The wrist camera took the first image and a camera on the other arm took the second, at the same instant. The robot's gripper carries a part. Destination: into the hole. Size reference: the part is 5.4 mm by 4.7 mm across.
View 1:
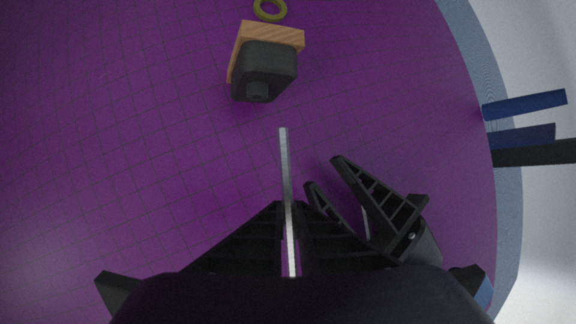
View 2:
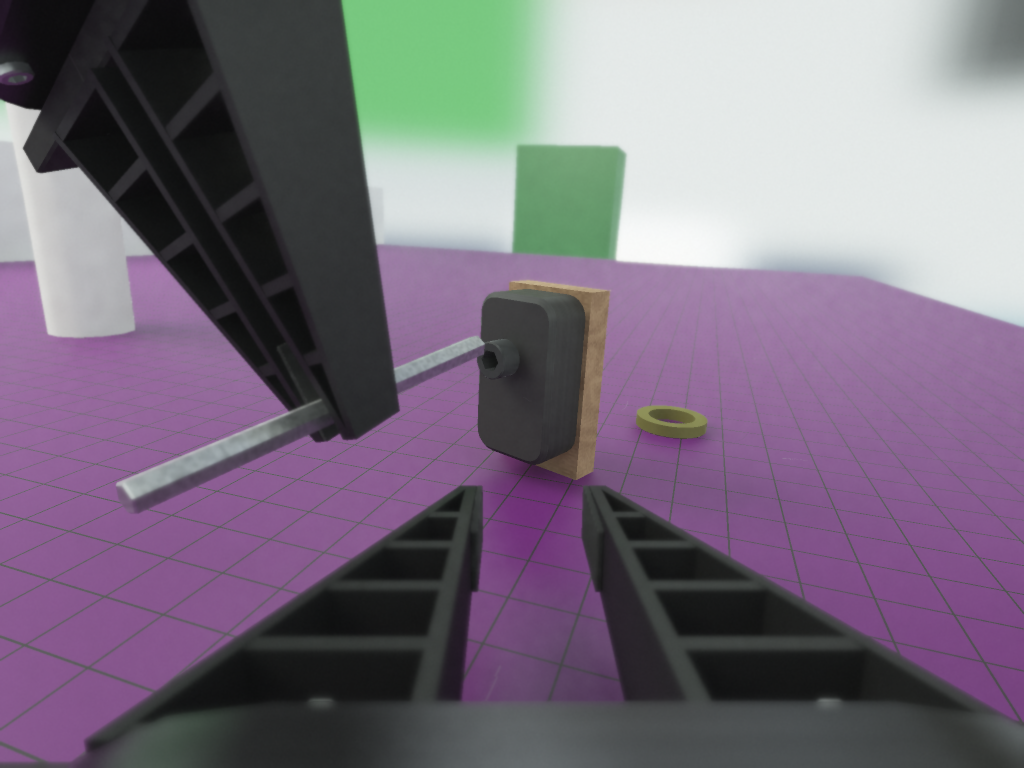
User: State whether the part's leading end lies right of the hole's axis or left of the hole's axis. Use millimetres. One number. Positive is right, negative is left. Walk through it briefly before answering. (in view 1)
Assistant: Tip at (281, 127), hole at (257, 97)
Gap along the axis ≈ 15.9 mm
Pushed straight in, it lands at (281, 94)
Its miss has a component of 24.6 px right
Scale that way ≈ 2.08 px/mm
Offset = 24.6 / 2.08 = 11.8 mm
So: 11.8
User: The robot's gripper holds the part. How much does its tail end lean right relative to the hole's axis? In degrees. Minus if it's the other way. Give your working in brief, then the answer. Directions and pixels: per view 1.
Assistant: Tip at (281, 127)
50 mm back along its center line: (289, 231)
If it were straight, that would be at (282, 236)
The difference has a component of 8.5 px right
At about 2.11 px/mm, that's 8.5 / 2.11 = 4.0 mm
Its tail end leans asin(4.0 / 50) = 5° that way, so its tip points left
So: 5
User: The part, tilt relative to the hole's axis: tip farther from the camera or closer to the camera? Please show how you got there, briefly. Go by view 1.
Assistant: If it were straight, the part would be seen about 78° from end-on
It's seen about 87° from end-on
Its tail end leans 87 - 78 = 9° farther from the camera, so its tip points closer to the camera
So: closer
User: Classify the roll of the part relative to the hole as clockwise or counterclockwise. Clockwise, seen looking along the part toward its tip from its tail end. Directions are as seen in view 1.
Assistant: counterclockwise
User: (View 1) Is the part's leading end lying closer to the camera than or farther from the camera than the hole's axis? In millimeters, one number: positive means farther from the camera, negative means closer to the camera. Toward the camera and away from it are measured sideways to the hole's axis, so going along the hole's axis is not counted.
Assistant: -5.1
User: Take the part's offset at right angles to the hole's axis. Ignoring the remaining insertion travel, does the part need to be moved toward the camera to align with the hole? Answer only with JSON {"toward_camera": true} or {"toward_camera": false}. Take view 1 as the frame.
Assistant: {"toward_camera": false}
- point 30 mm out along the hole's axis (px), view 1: (256, 158)
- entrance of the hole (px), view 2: (489, 360)
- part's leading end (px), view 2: (477, 345)
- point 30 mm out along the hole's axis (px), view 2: (405, 379)
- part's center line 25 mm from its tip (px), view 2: (406, 376)
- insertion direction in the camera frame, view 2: [0.65, -0.18, 0.74]
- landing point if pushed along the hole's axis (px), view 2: (519, 337)
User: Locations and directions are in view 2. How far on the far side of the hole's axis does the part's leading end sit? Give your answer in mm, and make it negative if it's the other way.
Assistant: -12.1
